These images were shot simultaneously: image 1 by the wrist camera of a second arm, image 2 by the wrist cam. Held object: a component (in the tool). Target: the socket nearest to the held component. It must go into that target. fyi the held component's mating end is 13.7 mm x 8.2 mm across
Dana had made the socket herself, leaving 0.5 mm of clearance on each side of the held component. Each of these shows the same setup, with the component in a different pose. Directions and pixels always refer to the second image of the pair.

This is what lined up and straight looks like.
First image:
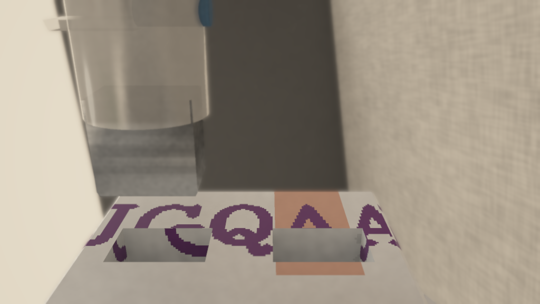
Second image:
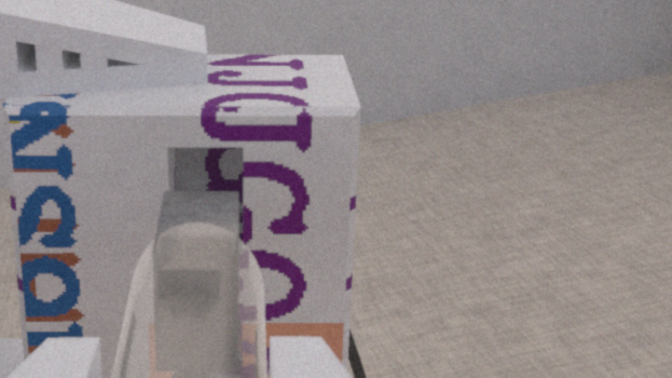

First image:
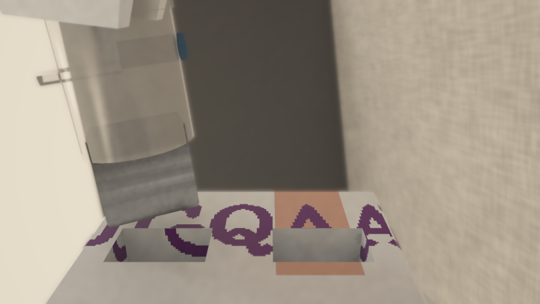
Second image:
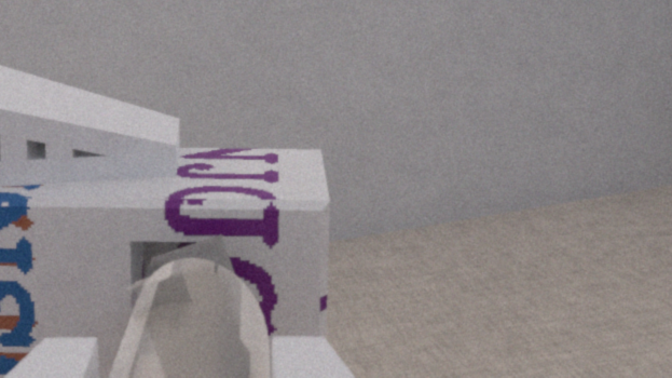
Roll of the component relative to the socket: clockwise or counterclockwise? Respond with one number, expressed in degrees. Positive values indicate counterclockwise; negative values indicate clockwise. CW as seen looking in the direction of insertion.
19
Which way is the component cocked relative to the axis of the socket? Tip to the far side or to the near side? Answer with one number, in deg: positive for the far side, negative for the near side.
6
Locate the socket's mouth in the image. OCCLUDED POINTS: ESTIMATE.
[169, 299]

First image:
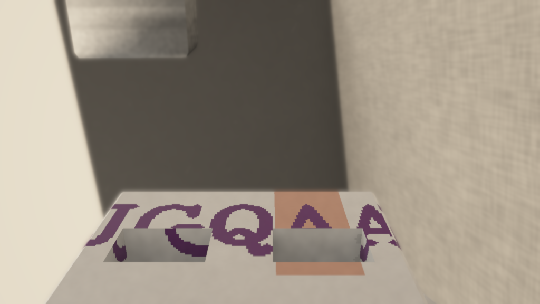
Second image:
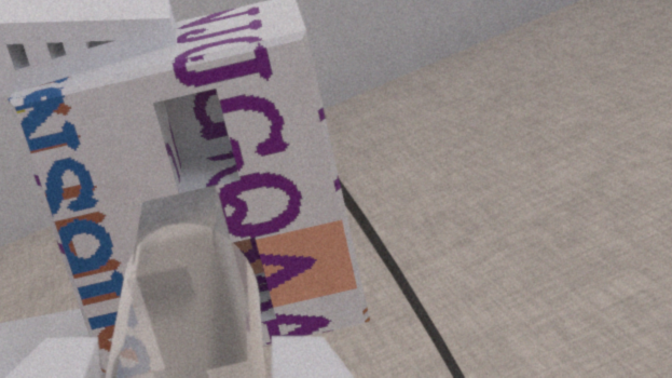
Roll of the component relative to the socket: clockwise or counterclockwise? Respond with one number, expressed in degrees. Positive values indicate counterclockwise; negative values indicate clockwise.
0
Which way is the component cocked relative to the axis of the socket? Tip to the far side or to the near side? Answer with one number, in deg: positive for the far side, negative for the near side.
0
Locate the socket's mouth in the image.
[197, 142]
